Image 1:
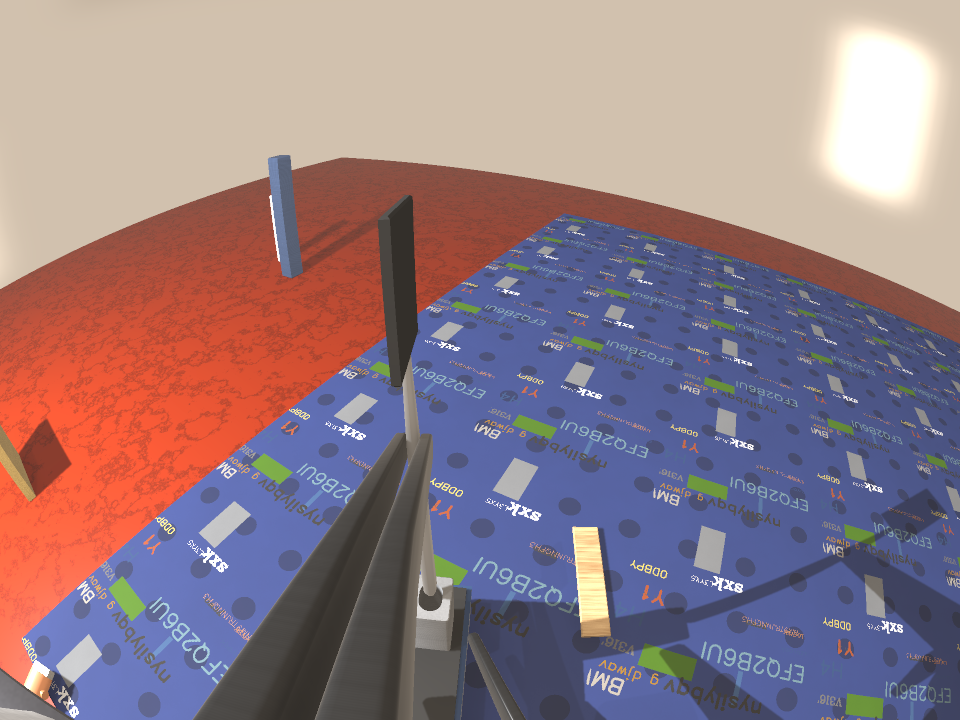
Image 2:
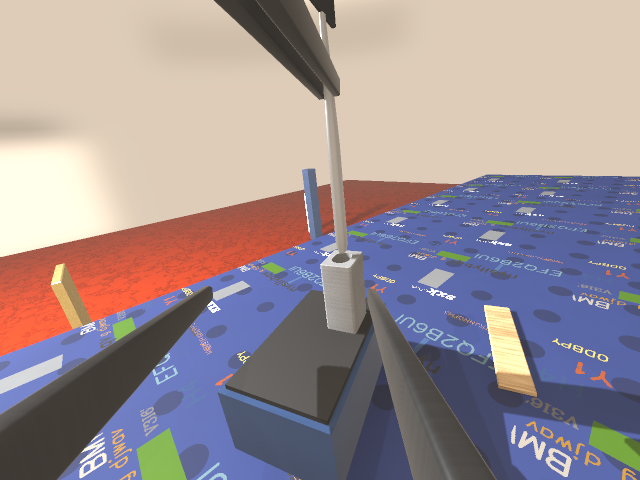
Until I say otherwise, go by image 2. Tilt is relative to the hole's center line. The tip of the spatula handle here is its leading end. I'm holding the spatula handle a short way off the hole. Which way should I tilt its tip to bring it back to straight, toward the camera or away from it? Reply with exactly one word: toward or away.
away
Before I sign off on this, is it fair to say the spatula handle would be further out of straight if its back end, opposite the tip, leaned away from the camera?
Yes
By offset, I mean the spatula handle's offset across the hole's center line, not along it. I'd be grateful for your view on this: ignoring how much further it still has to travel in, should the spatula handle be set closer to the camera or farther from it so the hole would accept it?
closer
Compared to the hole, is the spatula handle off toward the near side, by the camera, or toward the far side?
Toward the far side, 1.4 mm.
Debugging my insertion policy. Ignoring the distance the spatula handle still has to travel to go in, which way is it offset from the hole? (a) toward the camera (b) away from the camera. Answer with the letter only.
b
